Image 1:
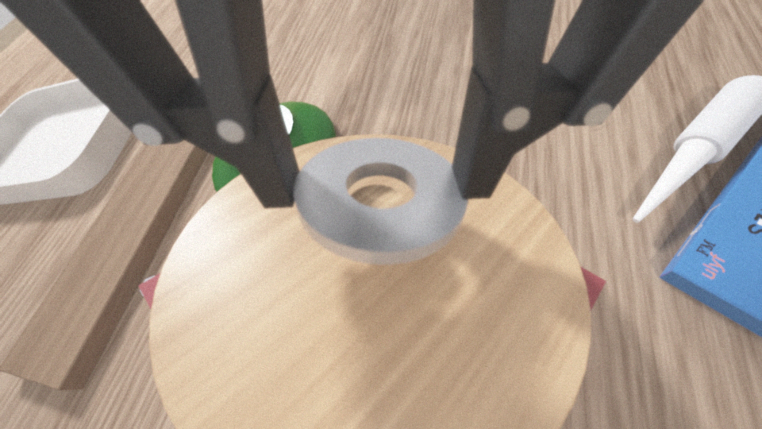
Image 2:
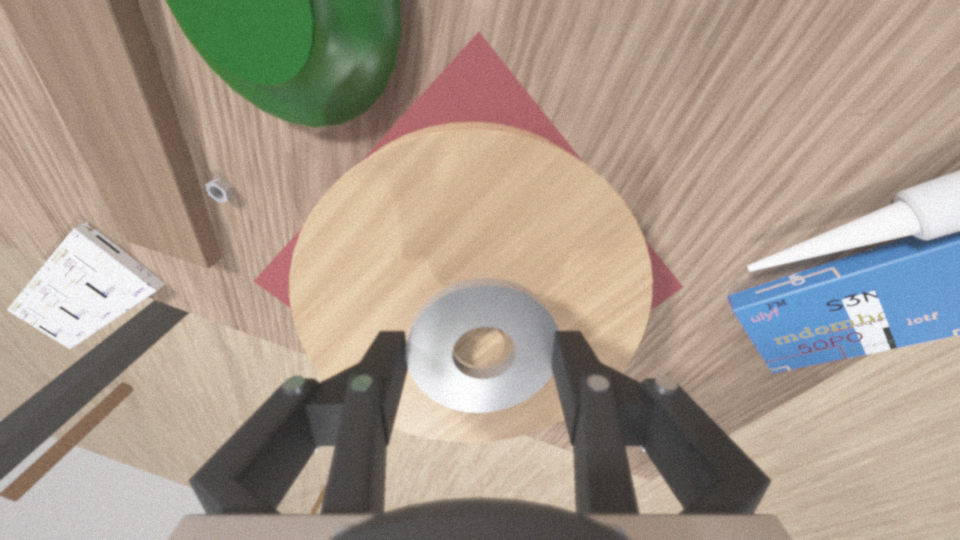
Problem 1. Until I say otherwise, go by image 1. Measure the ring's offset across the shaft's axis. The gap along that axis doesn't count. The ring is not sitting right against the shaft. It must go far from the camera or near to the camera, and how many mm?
Near to the camera, by 1.2 mm.
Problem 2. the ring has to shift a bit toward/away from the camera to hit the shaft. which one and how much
toward, 1.2 mm
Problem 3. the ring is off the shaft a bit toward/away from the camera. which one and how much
away, 1.2 mm
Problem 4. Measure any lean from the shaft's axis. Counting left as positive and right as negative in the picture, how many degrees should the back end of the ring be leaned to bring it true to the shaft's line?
2°
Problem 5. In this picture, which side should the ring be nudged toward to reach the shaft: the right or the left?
It should be nudged toward the left.
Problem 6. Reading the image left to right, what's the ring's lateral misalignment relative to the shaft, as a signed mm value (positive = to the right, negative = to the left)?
+1.3 mm
